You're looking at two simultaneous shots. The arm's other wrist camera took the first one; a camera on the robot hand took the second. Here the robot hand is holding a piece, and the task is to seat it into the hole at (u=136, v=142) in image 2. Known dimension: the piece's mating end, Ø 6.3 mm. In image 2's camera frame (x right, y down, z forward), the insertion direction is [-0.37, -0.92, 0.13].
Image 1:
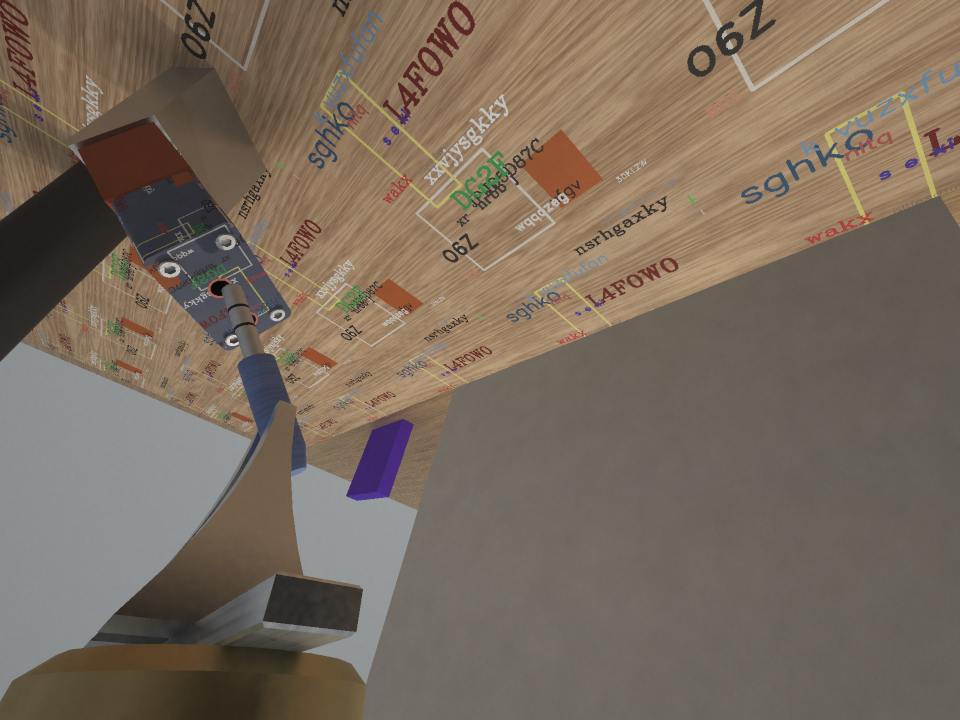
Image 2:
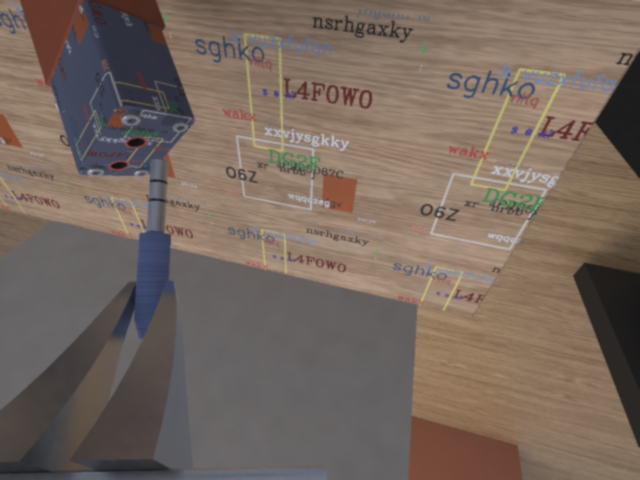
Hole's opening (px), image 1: [220, 288]
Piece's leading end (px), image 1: [231, 287]
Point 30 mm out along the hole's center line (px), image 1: [252, 335]
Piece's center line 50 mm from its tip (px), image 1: [275, 417]
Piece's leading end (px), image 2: [159, 159]
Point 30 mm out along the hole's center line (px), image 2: [159, 209]
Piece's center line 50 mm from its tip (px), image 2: [152, 286]
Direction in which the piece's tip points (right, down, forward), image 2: [-0.01, -0.99, 0.14]
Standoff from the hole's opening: 11 mm
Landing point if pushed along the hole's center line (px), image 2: [151, 135]
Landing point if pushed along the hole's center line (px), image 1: [219, 271]
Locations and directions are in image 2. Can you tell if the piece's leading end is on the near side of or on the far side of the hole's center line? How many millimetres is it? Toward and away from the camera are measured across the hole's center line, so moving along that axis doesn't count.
Near side, 4 mm
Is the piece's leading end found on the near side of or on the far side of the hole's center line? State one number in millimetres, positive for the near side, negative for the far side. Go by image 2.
4
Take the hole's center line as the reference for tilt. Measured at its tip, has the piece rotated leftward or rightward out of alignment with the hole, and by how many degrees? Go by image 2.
Rightward, 20°
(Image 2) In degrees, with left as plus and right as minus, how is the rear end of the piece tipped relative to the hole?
+20°
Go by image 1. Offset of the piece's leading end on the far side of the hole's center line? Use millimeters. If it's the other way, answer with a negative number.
-6
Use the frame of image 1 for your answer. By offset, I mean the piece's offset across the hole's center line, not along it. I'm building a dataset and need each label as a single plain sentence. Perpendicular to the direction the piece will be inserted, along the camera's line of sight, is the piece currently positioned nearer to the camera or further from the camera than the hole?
It is positioned nearer to the camera.
